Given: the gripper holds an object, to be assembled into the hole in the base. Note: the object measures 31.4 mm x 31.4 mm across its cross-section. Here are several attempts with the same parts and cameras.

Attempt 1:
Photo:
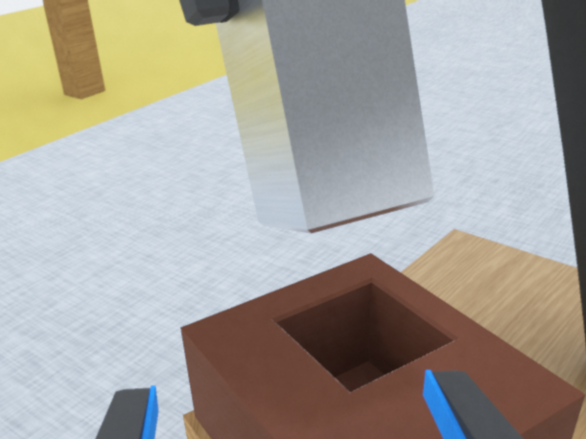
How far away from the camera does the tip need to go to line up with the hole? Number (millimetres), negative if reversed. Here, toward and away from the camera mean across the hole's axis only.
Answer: +5.4
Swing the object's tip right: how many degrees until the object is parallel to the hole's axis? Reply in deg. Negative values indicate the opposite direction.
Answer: -11
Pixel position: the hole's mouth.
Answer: (362, 328)
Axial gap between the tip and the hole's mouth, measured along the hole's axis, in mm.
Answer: 38.1 mm

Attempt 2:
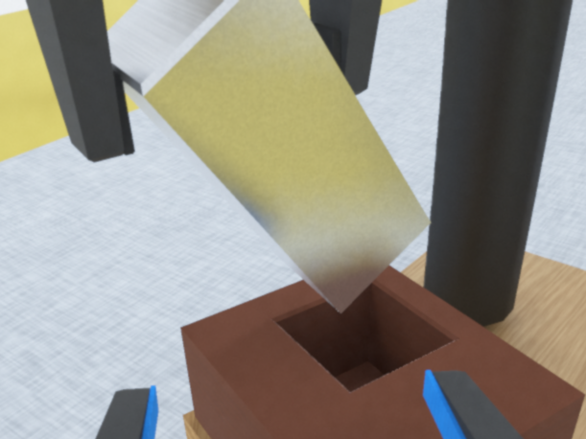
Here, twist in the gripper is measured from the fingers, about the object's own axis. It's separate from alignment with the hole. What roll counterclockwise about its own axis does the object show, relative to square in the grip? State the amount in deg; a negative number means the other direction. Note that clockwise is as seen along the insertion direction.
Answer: -3
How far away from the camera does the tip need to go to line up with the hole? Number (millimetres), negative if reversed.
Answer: -5.6
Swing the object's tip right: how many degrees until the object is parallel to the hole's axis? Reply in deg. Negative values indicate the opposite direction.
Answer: -26
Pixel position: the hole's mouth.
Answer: (362, 328)
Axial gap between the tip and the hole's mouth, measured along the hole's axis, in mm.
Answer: 24.0 mm

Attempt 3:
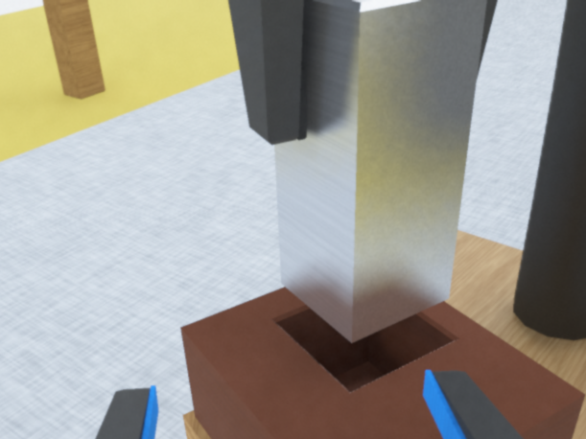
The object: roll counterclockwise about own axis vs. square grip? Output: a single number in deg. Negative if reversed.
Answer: +8
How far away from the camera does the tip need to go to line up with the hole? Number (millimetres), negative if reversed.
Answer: +0.2
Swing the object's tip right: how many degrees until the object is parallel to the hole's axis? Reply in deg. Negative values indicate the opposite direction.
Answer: 0
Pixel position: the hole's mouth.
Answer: (362, 328)
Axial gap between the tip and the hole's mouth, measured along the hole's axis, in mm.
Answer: 11.7 mm

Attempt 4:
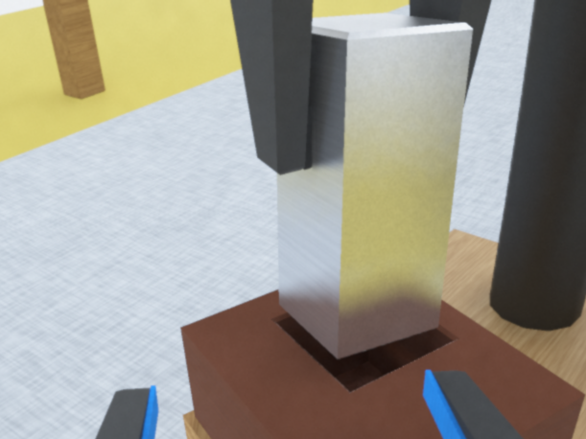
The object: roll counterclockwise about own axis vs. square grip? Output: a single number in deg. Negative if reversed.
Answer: 0
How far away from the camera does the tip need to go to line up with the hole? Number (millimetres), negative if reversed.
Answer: -0.9
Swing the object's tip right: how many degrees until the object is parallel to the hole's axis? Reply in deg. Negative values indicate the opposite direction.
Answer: +1
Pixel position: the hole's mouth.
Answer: (362, 328)
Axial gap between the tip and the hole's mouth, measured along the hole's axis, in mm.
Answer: 2.5 mm

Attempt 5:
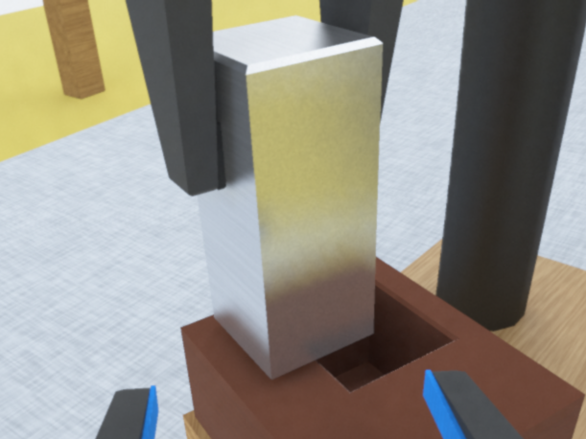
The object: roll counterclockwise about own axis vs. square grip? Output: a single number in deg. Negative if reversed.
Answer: 0
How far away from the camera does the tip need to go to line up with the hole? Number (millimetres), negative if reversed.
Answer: +3.0
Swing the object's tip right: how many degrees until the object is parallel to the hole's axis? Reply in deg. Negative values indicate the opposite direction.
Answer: -1
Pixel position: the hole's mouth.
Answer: (362, 328)
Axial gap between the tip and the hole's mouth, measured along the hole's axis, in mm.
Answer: 2.2 mm

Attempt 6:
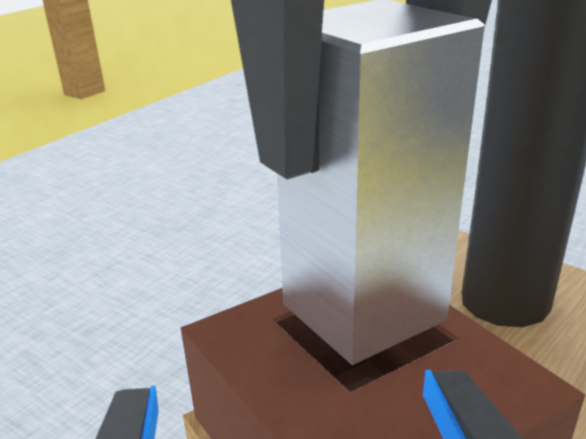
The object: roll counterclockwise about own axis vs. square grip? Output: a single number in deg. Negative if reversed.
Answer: 0
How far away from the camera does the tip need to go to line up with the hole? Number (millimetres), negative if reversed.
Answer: 0.0
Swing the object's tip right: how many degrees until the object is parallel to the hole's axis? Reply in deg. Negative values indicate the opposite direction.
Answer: 0
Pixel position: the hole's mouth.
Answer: (362, 328)
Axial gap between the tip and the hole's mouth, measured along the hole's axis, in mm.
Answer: 4.6 mm

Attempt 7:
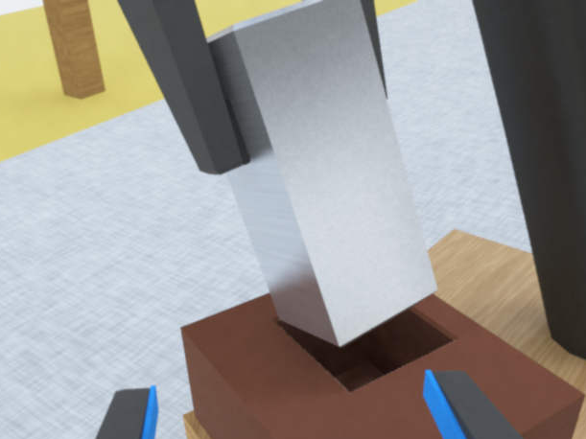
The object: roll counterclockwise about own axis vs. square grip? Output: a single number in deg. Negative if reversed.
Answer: 0
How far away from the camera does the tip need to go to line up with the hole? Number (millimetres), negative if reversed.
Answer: +1.4
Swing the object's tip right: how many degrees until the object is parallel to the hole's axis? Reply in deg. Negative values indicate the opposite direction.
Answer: -18
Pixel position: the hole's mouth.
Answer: (362, 328)
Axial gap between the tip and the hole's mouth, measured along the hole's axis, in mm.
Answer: 7.5 mm

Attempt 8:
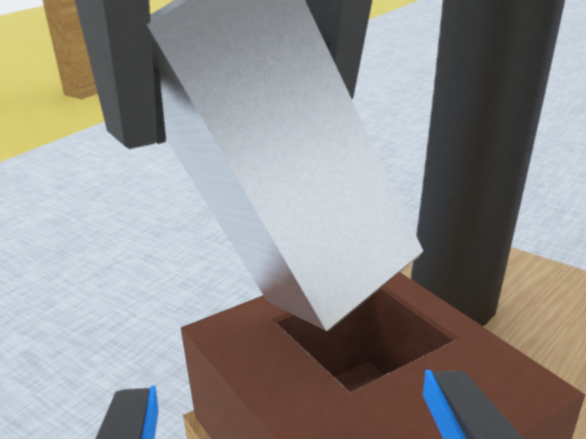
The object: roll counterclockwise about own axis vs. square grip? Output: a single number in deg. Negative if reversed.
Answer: -4
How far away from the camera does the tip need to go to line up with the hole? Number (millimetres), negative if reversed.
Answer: +4.0
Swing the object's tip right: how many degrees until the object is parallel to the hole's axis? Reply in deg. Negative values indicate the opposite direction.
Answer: -26
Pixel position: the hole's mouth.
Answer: (362, 328)
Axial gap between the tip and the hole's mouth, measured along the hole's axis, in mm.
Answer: 18.2 mm
